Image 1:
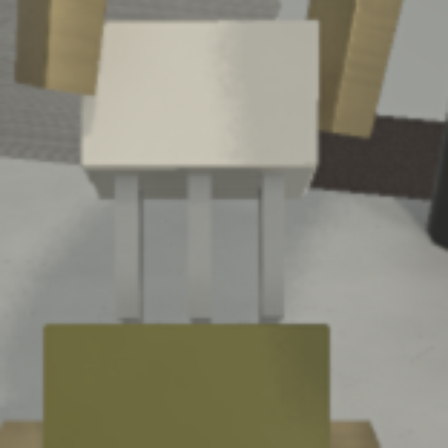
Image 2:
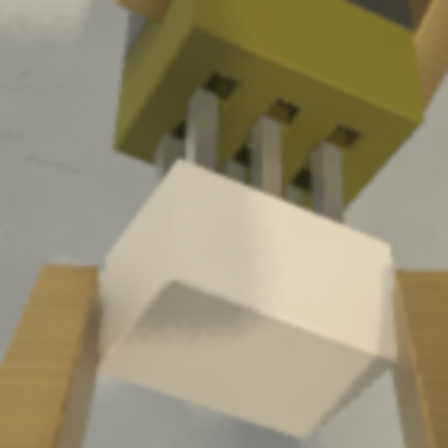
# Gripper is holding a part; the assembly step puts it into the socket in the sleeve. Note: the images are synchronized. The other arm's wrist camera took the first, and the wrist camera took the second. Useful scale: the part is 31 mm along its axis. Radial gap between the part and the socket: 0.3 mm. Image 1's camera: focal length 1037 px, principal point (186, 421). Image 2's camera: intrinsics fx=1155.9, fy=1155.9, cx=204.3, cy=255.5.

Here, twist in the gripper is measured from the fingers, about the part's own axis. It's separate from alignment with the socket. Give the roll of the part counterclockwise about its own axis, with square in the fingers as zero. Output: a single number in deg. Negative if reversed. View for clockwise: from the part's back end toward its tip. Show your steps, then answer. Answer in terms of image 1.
Across its tip, its midline runs from (119, 321) to (281, 321)
Square in the fingers, that would run from (126, 318) to (268, 324)
So it's rolled about 29° clockwise
So: -29
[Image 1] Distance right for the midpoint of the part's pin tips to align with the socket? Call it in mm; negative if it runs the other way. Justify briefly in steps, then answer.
Tip at (200, 321), socket at (186, 330)
Gap along the axis ≈ 1.2 mm
Pushed straight in, it lands at (200, 331)
Its miss has a component of 13.7 px right
Scale that way ≈ 8.82 px/mm
Offset = 13.7 / 8.82 = 1.6 mm
So: -1.6
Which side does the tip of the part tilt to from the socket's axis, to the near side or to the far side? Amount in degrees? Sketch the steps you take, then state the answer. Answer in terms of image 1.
Tip at (200, 321)
30 mm back along its center line: (200, 55)
If it were straight, that would be at (200, 55)
The difference has a component of 0.0 px to the far side
At about 2.99 px/mm, that's 0.0 / 2.99 = 0.0 mm
Its back end leans asin(0.0 / 30) = 0° that way
So: 0°
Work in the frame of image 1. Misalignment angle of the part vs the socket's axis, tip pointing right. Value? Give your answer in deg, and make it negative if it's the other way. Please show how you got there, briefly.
Tip at (200, 321)
30 mm back along its center line: (200, 55)
If it were straight, that would be at (200, 55)
The difference has a component of 0.0 px left
At about 8.8 px/mm, that's 0.0 / 8.8 = 0.0 mm
Its back end leans asin(0.0 / 30) = 0° that way
So: 0
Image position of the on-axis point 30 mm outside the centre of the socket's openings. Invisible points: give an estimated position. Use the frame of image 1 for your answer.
(186, 61)
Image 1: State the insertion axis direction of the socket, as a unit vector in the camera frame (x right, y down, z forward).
[0.00, 1.00, 0.01]
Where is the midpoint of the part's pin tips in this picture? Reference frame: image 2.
(247, 148)
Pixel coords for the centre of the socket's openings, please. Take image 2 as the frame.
(265, 137)
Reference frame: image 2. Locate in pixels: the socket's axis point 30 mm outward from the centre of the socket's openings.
(265, 347)
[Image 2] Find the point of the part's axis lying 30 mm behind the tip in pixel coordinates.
(244, 360)
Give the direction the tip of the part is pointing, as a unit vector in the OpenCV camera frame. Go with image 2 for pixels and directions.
[0.03, -0.76, 0.65]
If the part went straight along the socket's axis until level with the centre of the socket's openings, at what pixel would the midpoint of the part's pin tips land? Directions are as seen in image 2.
(248, 140)
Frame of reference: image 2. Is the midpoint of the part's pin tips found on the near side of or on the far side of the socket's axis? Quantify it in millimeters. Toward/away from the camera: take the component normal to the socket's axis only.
Far side, 0.5 mm
